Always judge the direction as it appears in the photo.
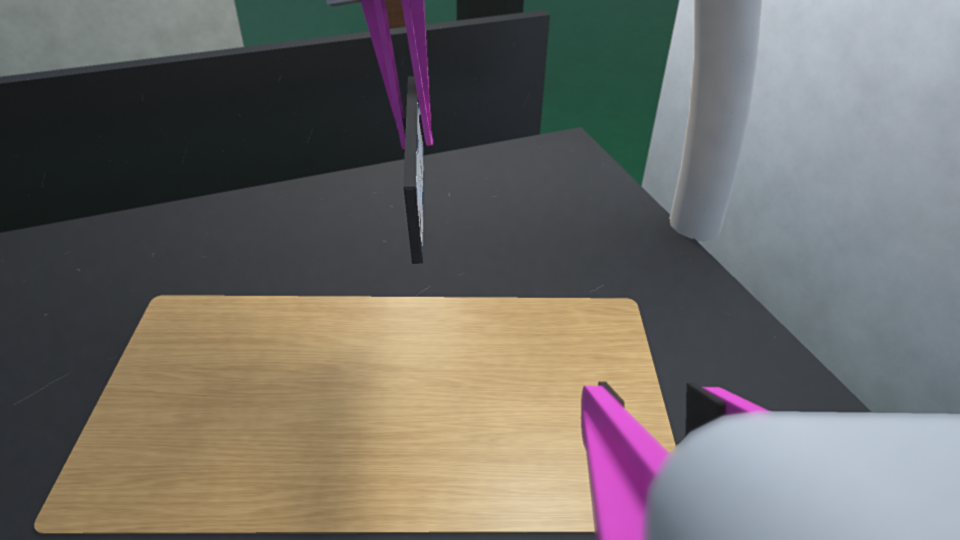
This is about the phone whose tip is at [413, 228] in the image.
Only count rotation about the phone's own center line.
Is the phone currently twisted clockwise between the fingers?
yes
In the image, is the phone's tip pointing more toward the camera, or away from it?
toward
